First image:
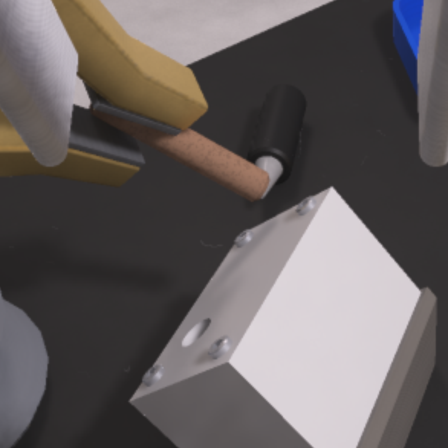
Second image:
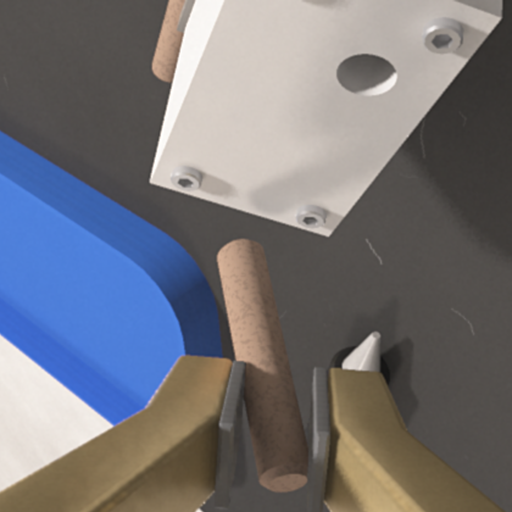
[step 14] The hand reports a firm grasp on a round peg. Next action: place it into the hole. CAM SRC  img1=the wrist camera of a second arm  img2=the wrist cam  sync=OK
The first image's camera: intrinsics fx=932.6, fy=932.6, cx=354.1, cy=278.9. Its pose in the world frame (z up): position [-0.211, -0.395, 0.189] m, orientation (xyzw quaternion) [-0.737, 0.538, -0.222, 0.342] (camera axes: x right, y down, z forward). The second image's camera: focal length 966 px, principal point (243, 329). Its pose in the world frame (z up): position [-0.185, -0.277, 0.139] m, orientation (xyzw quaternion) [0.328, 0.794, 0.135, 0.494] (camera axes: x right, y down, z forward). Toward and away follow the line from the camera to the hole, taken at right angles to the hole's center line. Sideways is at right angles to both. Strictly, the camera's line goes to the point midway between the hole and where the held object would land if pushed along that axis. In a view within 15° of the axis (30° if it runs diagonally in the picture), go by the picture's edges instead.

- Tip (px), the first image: (263, 189)
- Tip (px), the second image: (239, 250)
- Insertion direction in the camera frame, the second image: [0.15, -0.88, 0.44]
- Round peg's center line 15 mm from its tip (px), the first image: (211, 160)
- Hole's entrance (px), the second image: (366, 75)
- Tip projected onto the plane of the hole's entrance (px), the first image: (282, 210)
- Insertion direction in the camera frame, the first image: [0.61, 0.70, 0.36]
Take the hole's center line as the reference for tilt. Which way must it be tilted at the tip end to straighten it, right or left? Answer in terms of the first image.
left
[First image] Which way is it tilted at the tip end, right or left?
right
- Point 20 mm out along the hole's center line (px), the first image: (134, 269)
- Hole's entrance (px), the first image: (196, 332)
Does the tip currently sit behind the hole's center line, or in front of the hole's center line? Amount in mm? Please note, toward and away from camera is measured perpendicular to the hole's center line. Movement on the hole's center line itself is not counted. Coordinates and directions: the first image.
26.7 mm behind
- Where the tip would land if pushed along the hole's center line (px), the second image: (245, 215)
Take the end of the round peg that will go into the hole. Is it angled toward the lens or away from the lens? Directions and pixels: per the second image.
Away from the lens
